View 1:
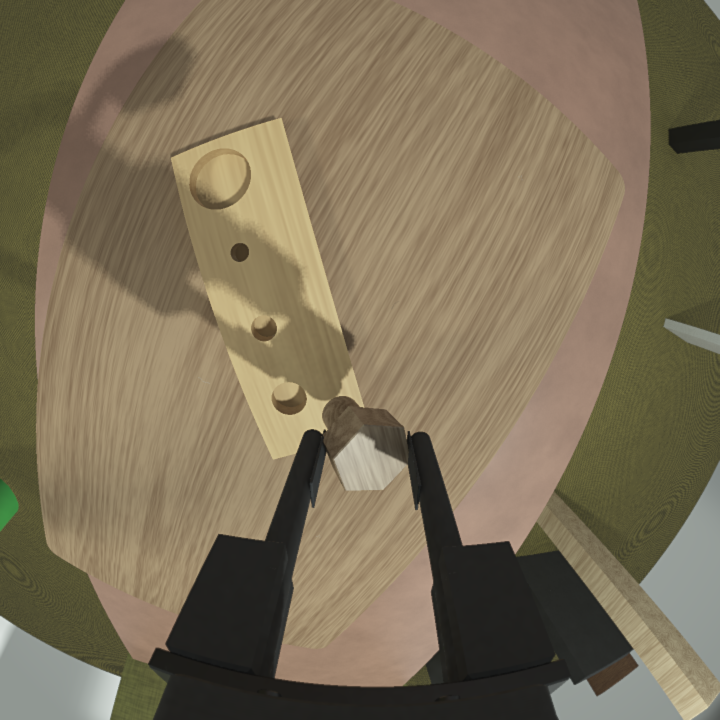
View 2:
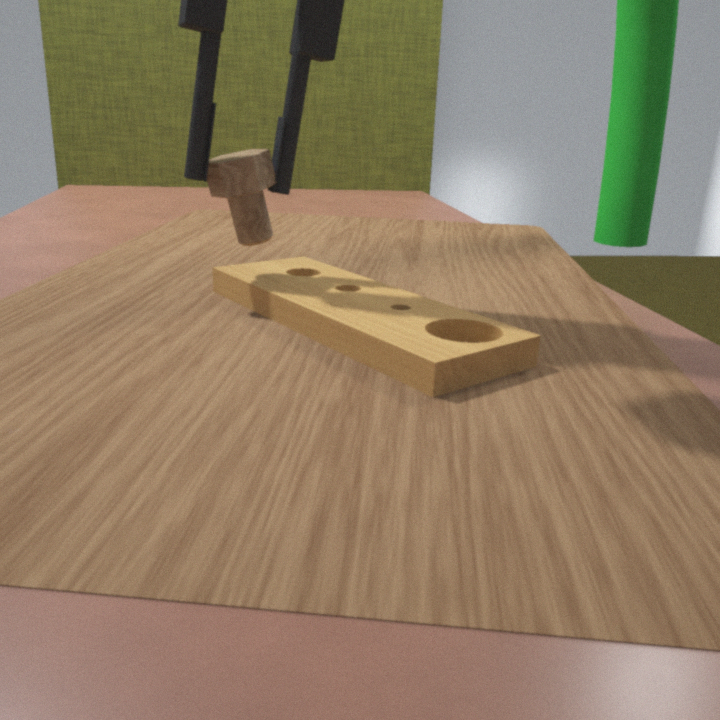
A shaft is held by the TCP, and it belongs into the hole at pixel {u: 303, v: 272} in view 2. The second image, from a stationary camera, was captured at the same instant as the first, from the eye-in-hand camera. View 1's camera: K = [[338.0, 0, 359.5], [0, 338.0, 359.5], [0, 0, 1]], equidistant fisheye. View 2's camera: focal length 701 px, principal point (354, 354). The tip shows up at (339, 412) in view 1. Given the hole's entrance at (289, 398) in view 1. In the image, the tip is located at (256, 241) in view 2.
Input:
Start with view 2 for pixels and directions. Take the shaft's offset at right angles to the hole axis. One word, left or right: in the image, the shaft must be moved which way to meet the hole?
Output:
right
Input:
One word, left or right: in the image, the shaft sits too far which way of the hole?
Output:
left
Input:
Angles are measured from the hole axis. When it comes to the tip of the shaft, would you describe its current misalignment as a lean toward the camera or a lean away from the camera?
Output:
Away
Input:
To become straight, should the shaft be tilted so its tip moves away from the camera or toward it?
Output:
It should be tilted so its tip moves toward the camera.
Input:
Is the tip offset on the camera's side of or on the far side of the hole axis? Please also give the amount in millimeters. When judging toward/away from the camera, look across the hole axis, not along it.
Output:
8.1 mm to the camera's side
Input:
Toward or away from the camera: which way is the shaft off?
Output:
Toward the camera
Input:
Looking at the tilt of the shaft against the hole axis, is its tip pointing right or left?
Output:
Right
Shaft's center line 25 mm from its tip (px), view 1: (353, 432)
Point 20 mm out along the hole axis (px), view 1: (287, 412)
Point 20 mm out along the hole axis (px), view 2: (303, 241)
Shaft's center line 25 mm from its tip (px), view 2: (246, 201)
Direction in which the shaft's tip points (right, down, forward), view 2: [0.18, 0.90, 0.40]
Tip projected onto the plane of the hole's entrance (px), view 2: (256, 274)
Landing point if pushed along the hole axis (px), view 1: (336, 398)
